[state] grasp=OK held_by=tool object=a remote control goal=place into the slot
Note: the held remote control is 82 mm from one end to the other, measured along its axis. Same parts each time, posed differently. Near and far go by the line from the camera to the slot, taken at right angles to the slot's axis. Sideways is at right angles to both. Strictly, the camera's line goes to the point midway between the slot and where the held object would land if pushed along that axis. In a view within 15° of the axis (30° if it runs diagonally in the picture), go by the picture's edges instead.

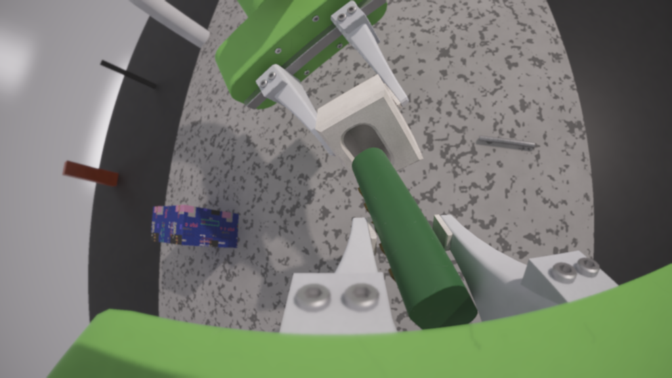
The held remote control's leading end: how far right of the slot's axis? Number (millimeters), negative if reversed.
3
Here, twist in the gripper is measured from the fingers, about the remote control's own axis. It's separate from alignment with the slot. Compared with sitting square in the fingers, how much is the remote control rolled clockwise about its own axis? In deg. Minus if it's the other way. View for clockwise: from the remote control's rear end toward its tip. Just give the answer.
-32

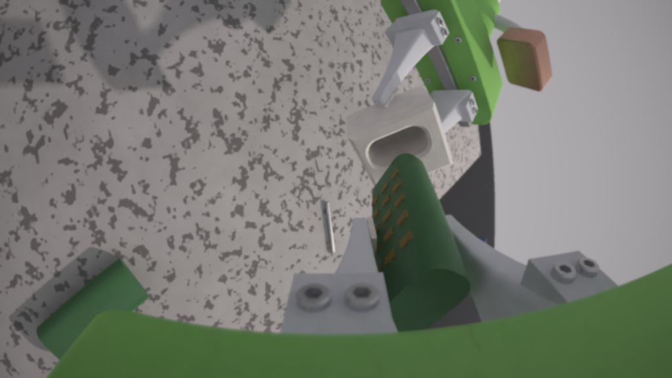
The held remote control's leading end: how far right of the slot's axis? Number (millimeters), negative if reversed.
-5
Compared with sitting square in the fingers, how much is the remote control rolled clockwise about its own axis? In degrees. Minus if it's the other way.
31

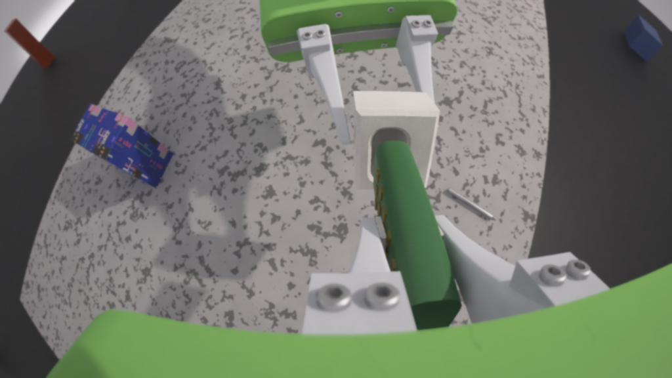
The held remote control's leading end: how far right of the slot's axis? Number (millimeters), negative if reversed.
0
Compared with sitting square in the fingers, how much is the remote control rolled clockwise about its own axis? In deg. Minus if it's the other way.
0

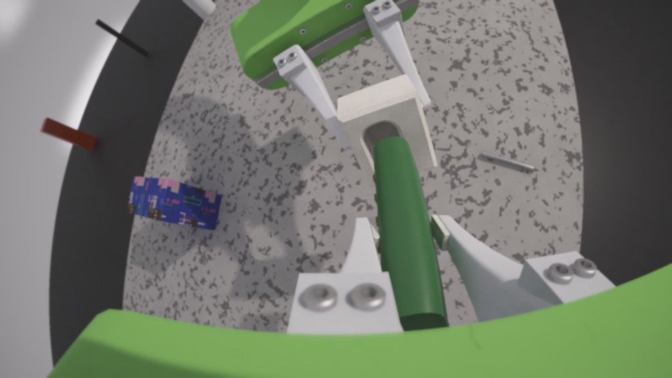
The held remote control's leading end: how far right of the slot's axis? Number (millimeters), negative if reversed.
3
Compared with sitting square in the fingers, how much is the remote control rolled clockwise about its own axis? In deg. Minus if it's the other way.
-24

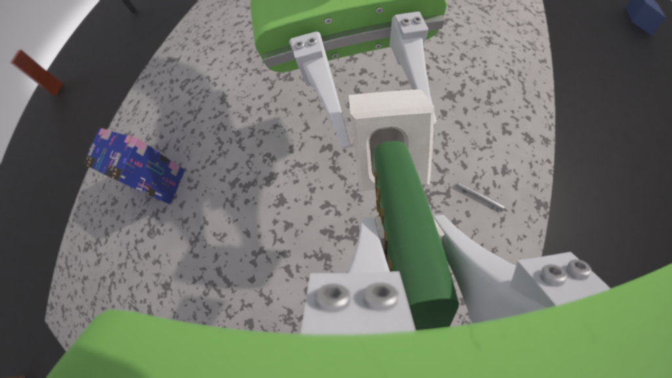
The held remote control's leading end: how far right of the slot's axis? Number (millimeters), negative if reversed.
0
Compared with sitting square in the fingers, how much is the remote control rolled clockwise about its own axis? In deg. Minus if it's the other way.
-6

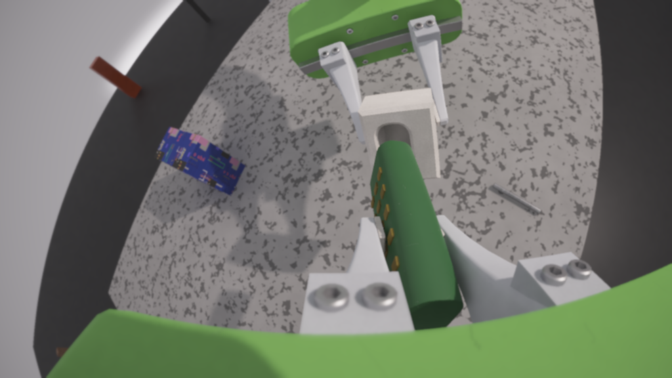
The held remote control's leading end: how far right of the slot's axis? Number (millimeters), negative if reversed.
-1
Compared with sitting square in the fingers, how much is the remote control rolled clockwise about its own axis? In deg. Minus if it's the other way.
7

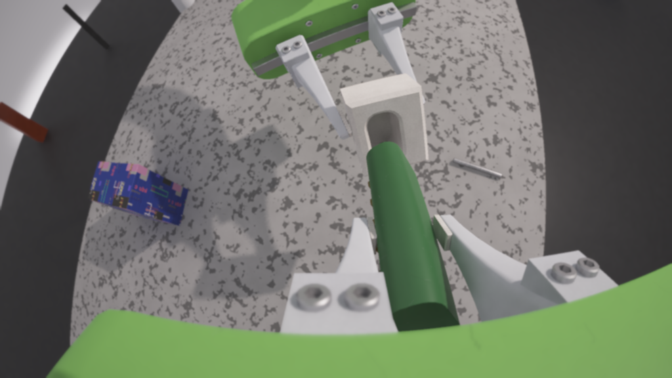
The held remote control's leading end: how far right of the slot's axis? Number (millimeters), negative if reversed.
-4
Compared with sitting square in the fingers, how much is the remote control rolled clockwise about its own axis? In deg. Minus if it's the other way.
-32

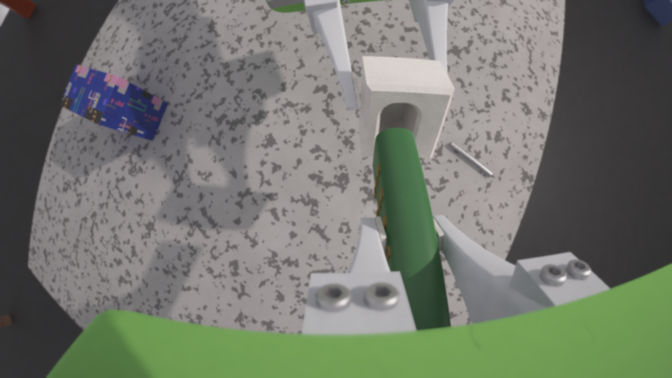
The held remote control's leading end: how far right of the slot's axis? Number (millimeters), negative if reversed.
-4
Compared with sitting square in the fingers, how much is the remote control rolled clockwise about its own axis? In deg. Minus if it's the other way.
0
